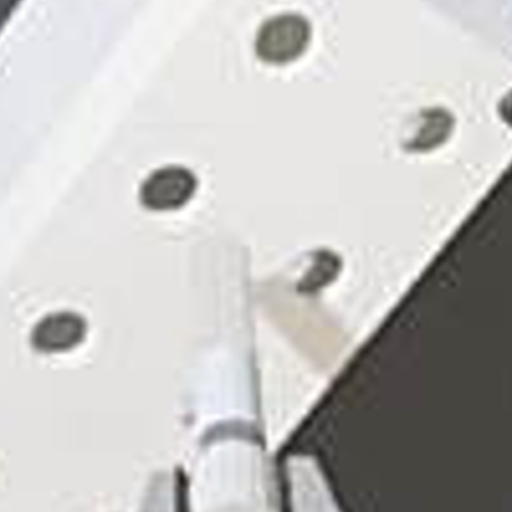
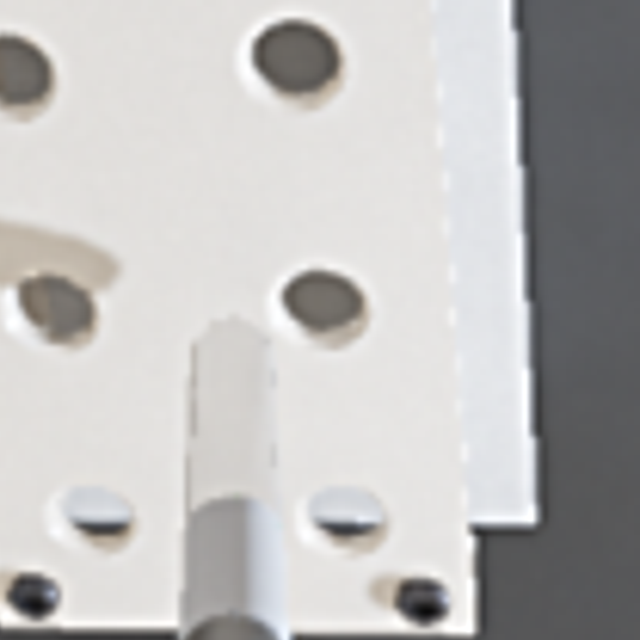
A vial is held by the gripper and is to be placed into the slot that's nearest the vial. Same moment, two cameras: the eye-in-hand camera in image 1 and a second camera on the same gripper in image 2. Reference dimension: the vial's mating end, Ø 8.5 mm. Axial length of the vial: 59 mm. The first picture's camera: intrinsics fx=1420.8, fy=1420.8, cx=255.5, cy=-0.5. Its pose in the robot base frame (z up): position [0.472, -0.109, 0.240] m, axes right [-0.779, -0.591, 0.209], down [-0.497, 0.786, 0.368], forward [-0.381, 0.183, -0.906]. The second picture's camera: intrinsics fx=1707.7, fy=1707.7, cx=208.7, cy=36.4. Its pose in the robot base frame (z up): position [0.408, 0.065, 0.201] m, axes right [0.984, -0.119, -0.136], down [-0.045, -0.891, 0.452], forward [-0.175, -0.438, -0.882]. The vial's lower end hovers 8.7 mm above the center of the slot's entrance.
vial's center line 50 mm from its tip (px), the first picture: (233, 485)
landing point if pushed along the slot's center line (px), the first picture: (208, 225)
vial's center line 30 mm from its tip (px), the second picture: (233, 544)
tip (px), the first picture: (218, 255)
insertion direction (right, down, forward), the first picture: [-0.21, -0.37, 0.91]
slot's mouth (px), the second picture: (319, 309)
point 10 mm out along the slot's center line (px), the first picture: (182, 229)
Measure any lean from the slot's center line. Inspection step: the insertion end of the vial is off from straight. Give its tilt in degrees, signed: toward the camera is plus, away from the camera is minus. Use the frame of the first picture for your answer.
-3°
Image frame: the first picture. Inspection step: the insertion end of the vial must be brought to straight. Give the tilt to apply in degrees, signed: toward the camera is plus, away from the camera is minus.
3°
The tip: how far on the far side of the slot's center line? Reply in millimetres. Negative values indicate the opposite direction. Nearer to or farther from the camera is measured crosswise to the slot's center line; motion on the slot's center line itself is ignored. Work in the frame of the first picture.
+7.1
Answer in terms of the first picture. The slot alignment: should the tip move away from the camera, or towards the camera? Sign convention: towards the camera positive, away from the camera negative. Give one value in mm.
+7.1
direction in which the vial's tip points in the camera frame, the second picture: [0.01, -0.37, 0.93]
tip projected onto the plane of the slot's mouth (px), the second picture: (242, 300)
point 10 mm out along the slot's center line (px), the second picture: (311, 369)
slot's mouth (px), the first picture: (171, 195)
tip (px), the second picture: (232, 350)
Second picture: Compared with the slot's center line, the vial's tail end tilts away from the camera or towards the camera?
towards
